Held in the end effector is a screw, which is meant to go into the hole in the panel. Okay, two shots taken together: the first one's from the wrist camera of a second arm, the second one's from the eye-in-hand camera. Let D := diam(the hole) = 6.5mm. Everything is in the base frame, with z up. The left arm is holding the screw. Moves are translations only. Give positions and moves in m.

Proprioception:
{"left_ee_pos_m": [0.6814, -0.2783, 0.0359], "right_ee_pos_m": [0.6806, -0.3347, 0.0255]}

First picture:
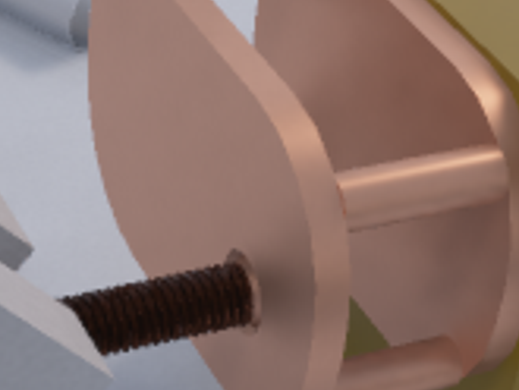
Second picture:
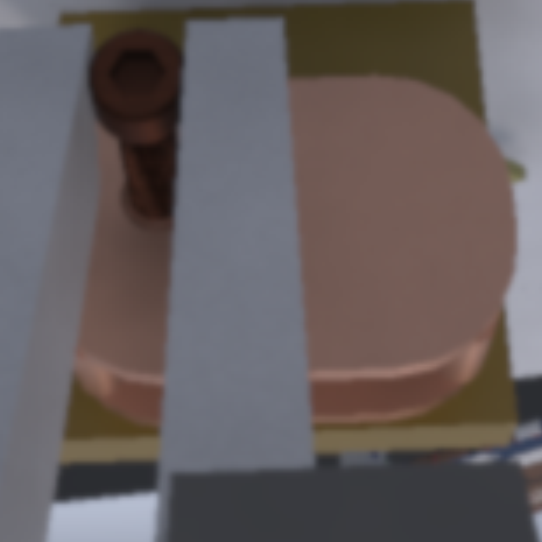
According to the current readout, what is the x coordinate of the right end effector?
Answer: 0.6806
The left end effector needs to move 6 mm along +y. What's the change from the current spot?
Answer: [0.0000, 0.0060, 0.0000]
